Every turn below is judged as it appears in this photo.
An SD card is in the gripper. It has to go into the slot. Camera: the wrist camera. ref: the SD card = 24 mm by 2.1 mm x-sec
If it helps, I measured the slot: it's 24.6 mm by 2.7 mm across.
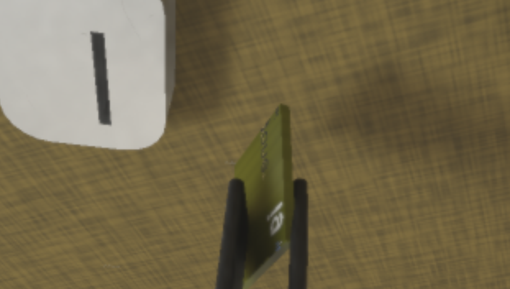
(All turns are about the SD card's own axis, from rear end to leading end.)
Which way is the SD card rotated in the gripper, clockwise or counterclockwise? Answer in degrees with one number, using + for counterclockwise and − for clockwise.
-29

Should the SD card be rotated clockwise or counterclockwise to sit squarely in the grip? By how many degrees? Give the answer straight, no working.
Counterclockwise, 29 degrees
